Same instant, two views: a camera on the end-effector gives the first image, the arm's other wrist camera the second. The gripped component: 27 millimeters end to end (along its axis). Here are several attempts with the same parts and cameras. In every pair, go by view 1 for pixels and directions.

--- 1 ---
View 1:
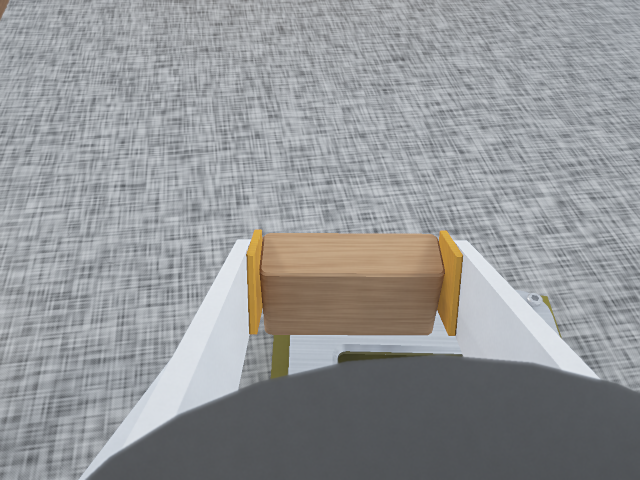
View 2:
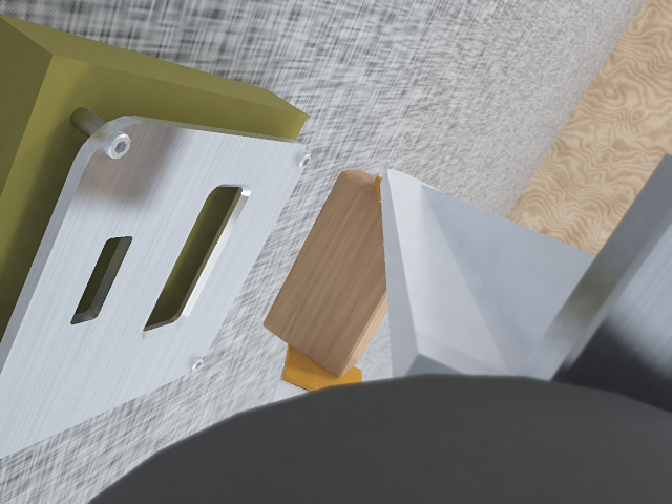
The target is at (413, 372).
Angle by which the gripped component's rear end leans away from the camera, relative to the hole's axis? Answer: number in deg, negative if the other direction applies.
2
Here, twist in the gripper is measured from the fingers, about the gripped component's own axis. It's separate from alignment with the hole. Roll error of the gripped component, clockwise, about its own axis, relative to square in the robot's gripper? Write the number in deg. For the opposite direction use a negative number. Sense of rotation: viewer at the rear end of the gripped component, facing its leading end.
0
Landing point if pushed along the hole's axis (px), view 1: (341, 366)

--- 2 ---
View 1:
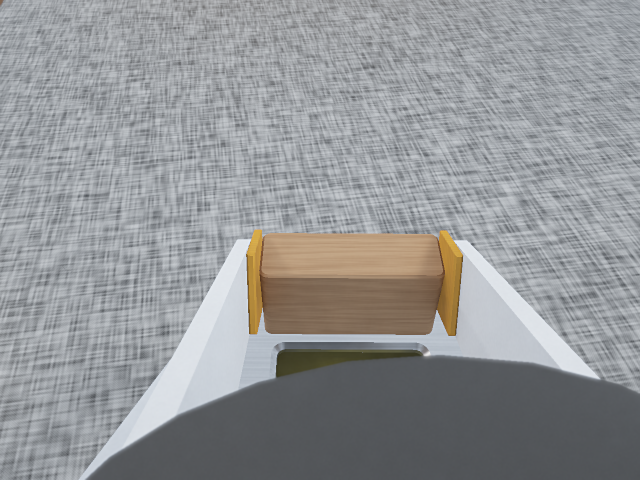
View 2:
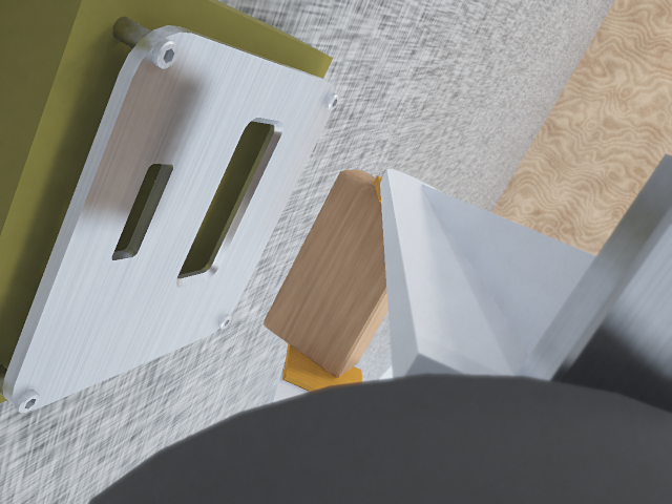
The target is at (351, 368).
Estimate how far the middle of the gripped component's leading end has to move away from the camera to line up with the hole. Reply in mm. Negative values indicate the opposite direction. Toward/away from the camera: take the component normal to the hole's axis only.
-1.2
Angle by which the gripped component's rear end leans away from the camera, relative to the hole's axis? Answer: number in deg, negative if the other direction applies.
-1
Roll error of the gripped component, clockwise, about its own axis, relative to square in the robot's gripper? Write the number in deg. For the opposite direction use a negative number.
0
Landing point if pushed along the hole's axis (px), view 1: (344, 365)

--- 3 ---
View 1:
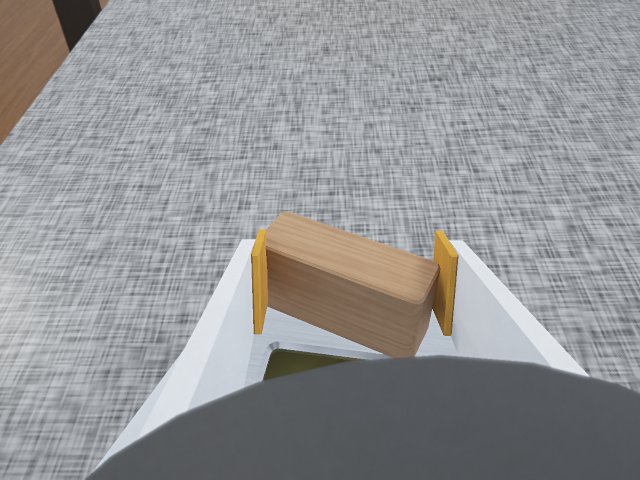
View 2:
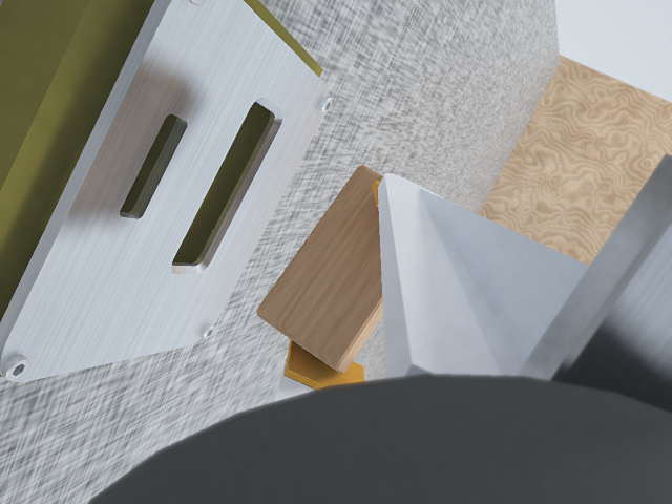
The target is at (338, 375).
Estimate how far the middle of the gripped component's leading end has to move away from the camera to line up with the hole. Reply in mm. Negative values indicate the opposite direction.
-2.0
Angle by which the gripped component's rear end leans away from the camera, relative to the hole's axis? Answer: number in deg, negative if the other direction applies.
0
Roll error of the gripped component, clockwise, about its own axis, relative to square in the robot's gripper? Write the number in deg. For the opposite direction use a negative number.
27
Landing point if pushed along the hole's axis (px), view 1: (344, 370)
